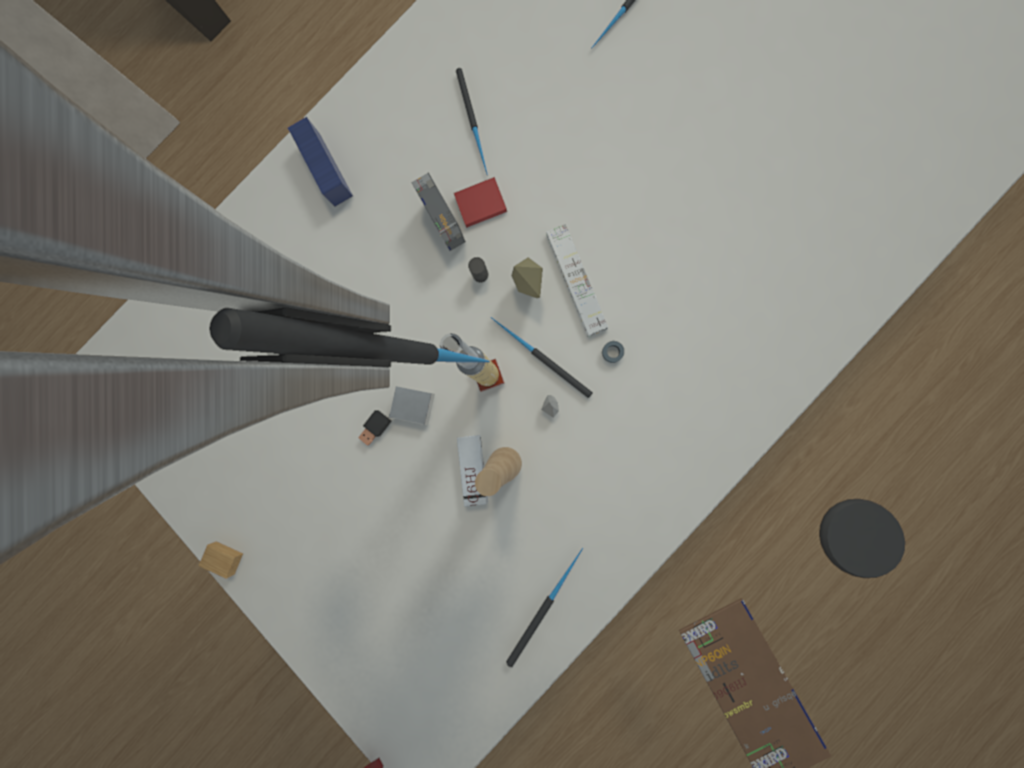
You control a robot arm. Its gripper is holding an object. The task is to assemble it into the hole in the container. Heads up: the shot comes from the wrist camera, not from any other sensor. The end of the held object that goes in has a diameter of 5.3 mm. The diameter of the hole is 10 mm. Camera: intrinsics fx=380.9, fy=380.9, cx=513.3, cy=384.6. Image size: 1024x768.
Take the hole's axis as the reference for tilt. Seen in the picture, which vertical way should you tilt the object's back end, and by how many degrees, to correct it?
Up, 6°
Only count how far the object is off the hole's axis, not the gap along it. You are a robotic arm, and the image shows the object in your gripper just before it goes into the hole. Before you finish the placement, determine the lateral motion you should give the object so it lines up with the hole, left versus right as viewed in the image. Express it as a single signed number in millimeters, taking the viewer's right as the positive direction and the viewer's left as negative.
-26 mm
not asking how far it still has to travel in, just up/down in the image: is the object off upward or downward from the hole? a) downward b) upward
a
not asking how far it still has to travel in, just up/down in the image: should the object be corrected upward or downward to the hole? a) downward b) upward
b
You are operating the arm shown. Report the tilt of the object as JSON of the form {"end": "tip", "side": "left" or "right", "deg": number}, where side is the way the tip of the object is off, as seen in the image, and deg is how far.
{"end": "tip", "side": "right", "deg": 14}
